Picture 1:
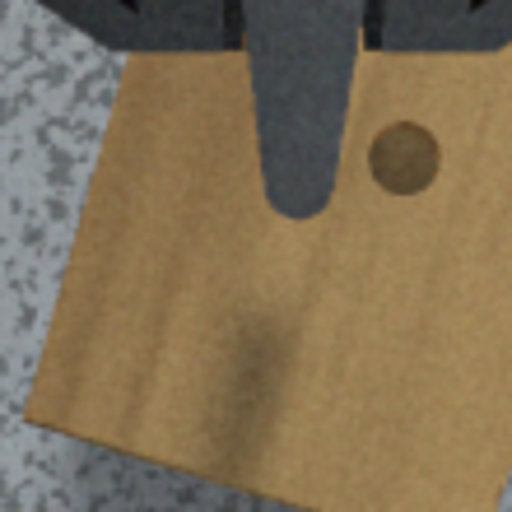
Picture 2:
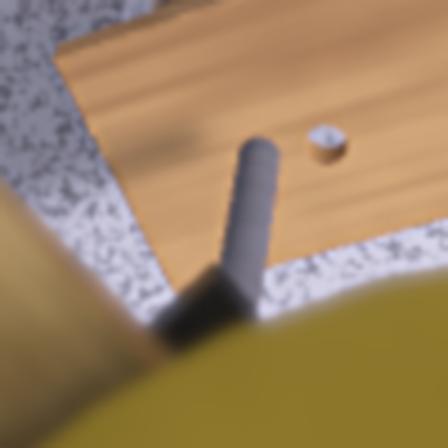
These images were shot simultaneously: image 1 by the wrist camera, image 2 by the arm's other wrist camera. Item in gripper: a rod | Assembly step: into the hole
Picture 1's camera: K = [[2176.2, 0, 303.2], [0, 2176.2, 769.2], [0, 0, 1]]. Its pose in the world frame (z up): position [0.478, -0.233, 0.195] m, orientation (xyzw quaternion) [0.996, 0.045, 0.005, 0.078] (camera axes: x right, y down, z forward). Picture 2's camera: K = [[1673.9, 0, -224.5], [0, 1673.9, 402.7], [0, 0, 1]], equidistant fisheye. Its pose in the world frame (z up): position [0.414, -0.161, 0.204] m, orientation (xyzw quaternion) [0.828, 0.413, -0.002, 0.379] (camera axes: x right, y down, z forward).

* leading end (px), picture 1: (298, 184)
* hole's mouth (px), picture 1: (404, 159)
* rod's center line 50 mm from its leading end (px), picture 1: (303, 26)
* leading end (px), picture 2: (259, 154)
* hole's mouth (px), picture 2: (325, 146)
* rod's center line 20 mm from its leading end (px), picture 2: (241, 268)
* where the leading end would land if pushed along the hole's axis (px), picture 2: (266, 112)
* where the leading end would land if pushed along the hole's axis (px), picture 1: (298, 198)

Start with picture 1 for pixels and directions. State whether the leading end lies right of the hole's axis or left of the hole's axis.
left

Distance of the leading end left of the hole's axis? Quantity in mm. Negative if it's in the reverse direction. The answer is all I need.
7

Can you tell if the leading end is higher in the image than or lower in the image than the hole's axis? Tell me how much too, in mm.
lower, 2 mm
